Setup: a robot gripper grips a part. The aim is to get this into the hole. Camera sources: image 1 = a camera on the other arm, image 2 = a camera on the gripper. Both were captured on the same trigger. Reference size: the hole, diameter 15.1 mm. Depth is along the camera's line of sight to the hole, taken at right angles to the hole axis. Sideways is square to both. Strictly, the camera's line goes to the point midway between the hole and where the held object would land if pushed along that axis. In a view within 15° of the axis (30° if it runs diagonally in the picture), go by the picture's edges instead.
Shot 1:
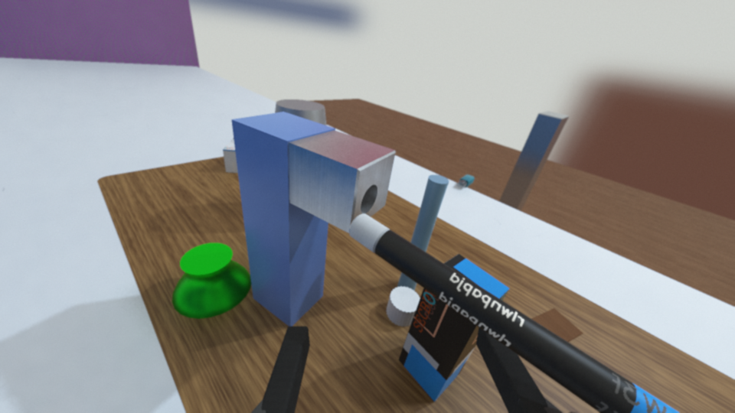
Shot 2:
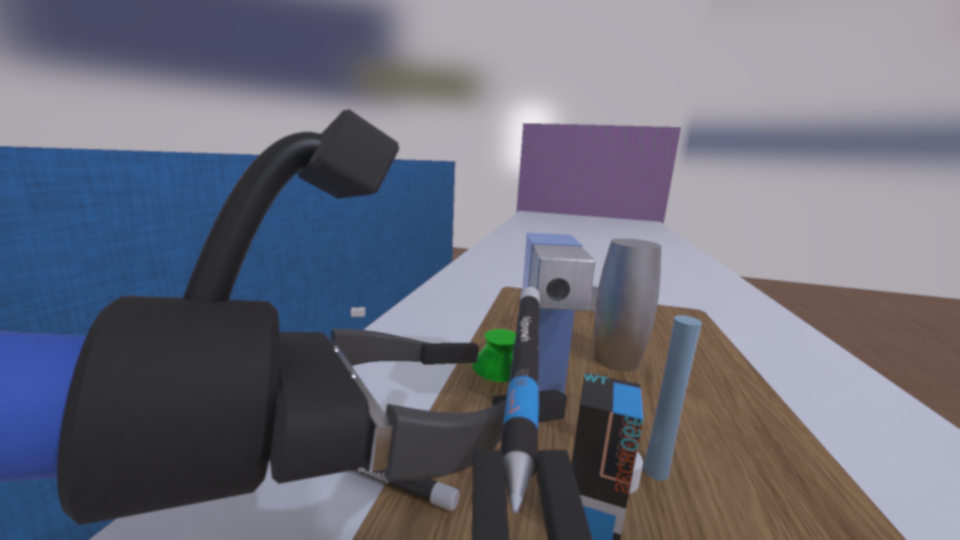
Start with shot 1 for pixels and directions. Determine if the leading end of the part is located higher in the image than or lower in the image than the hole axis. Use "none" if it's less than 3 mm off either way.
Lower
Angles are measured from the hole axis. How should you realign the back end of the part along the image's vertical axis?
Tilt it up
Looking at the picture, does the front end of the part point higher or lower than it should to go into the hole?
higher
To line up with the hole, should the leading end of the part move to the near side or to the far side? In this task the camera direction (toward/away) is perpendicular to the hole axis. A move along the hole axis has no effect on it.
Far side
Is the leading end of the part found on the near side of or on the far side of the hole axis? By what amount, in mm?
12.6 mm to the near side
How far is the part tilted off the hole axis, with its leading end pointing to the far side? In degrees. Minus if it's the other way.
3
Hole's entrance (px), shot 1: (369, 199)
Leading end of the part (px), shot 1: (356, 224)
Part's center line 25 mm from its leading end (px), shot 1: (404, 256)
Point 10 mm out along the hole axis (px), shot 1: (387, 207)
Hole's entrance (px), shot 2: (558, 289)
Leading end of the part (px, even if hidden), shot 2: (530, 295)
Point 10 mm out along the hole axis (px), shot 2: (560, 295)
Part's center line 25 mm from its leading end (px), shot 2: (528, 312)
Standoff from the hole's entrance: 4.9 mm
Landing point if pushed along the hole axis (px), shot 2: (529, 292)
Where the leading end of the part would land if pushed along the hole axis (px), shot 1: (347, 219)
